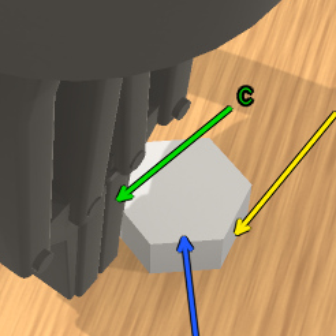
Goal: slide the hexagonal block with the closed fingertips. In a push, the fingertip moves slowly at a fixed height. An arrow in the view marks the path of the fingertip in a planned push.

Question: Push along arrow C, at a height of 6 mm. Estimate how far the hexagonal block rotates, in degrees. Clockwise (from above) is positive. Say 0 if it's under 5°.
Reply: -52

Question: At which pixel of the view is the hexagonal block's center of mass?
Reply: (179, 205)
